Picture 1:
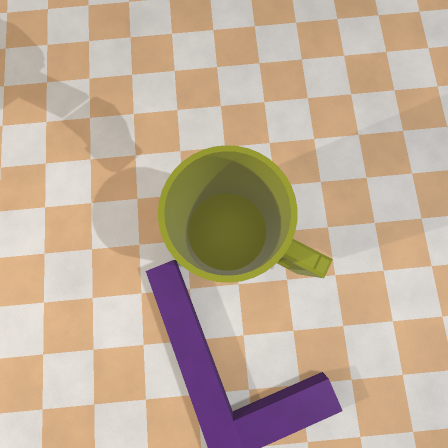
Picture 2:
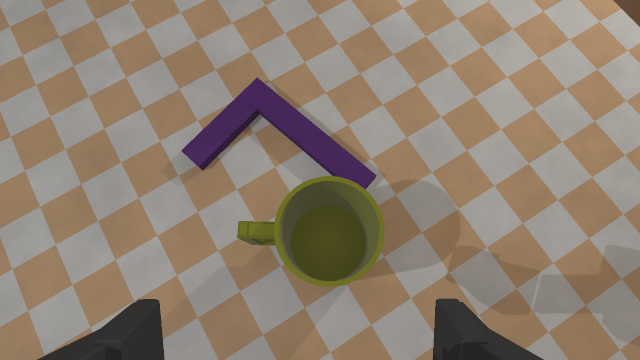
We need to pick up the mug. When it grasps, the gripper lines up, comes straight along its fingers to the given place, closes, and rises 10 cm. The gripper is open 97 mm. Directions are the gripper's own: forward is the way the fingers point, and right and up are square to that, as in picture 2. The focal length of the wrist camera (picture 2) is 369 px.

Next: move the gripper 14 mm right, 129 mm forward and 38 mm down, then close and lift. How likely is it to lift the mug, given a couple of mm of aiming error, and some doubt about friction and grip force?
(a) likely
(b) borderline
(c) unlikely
b
